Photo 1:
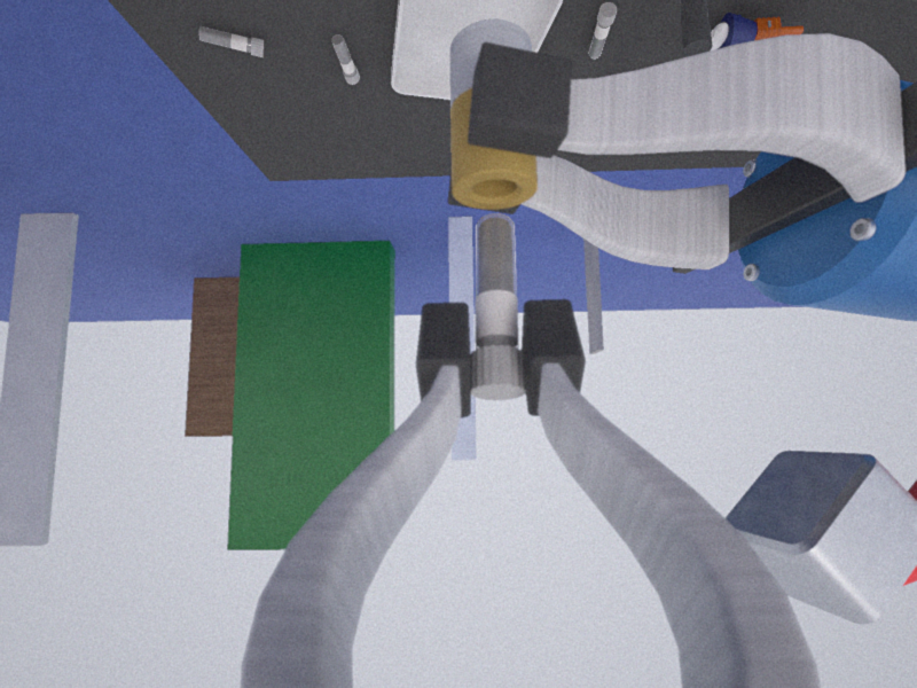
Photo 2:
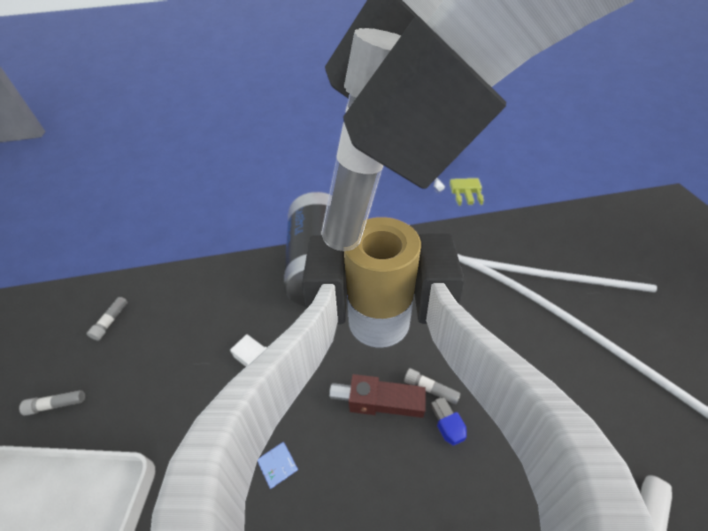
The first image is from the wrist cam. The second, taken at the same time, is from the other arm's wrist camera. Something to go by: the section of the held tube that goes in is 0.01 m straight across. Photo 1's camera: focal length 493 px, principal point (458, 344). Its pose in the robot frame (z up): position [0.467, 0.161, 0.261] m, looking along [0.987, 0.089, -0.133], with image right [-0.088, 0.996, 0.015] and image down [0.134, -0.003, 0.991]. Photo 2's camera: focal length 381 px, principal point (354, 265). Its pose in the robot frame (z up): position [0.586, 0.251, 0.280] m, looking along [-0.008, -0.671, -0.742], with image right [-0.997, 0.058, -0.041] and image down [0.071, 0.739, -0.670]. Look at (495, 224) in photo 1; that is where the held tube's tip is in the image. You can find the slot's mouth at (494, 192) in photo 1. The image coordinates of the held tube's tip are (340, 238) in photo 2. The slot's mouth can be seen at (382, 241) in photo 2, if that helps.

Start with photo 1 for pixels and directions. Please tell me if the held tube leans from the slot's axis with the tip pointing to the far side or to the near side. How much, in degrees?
far side, 14°
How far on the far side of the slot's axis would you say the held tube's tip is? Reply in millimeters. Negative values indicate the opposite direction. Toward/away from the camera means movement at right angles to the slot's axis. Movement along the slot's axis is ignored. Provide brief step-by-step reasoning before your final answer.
Photo 1: tip at (495, 224), slot at (494, 192)
Photo 2: tip at (340, 238), slot at (382, 241)
Let g be the gap along the axis, d the offset away from photo 1's camera, and s the offset to the right in photo 1
s ≈ -0.2 mm
In photo 1 it looks 7.8 mm out along the axis: 0.9 g + 0.43 d = 7.8
In photo 2 it looks -10.4 mm across the axis (right is positive): -0.95 d + 0.3 s = -10.4
Solving: g = 3.5 mm, d = 10.9 mm
=> 10.9
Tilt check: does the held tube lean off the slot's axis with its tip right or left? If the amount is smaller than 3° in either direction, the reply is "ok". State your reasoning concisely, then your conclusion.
Tip at (495, 224)
30 mm back along its center line: (496, 330)
If it were straight, that would be at (498, 339)
The difference has a component of 1.4 px left
At about 4.15 px/mm, that's 1.4 / 4.15 = 0.3 mm
Its rear end leans asin(0.3 / 30) = 1° that way, so its tip points right
=> ok
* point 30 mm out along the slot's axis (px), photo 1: (498, 316)
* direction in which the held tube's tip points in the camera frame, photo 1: [0.01, -0.92, 0.38]
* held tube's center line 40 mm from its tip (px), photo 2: (382, 72)
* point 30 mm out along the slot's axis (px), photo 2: (386, 136)
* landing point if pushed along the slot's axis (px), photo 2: (341, 248)
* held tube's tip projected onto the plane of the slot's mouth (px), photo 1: (494, 211)
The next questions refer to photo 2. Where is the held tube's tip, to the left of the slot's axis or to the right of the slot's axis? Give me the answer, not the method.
left
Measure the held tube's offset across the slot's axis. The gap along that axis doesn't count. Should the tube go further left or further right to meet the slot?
right
